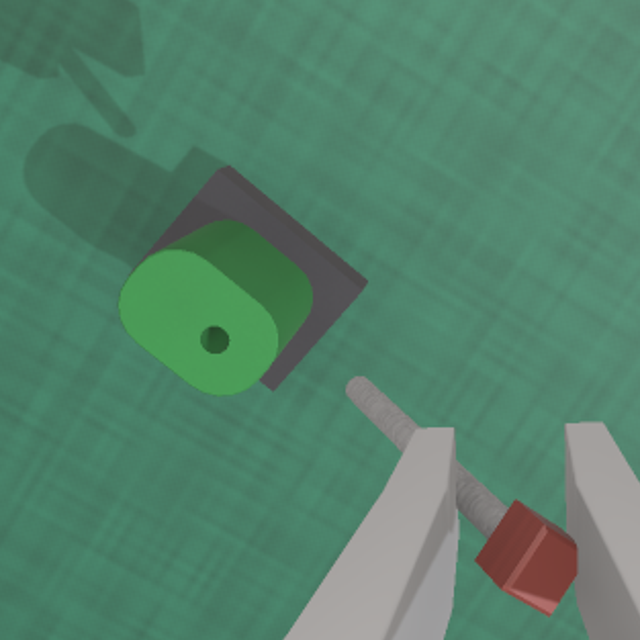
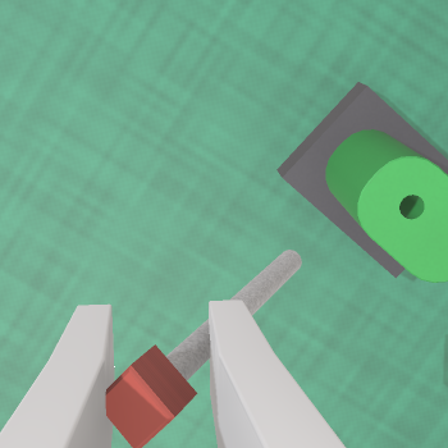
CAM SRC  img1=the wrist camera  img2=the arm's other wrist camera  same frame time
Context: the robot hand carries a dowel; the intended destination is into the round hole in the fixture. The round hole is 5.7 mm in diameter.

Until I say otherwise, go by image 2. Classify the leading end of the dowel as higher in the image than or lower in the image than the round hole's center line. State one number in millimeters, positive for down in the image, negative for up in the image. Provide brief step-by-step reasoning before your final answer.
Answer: Tip at (291, 260), round hole at (412, 207)
Gap along the axis ≈ 30.1 mm
Pushed straight in, it lands at (267, 213)
Its miss has a component of 5.4 px down in the image
Scale that way ≈ 4.32 px/mm
Offset = 5.4 / 4.32 = 1.2 mm
Answer: +1.2
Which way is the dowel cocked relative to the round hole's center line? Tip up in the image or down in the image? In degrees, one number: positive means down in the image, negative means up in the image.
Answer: +1
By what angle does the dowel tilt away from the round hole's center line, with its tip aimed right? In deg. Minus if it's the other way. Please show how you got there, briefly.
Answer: Tip at (291, 260)
50 mm back along its center line: (169, 374)
If it were straight, that would be at (363, 401)
The difference has a component of 187.1 px left
At about 7.93 px/mm, that's 187.1 / 7.93 = 23.6 mm
Its back end leans asin(23.6 / 50) = 28° that way, so its tip points right
Answer: +28
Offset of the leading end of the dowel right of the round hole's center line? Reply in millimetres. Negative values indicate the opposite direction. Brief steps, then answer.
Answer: Tip at (291, 260), round hole at (412, 207)
Gap along the axis ≈ 30.1 mm
Pushed straight in, it lands at (267, 213)
Its miss has a component of 144.0 px left
Scale that way ≈ 4.44 px/mm
Offset = 144.0 / 4.44 = 32.4 mm
Answer: -32.4
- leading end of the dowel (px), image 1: (357, 387)
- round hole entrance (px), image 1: (214, 340)
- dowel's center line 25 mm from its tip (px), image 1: (417, 446)
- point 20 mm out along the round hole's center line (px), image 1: (178, 375)
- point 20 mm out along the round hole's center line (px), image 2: (445, 235)
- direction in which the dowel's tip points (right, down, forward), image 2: [0.45, -0.14, 0.88]
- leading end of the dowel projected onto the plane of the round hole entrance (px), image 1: (381, 332)
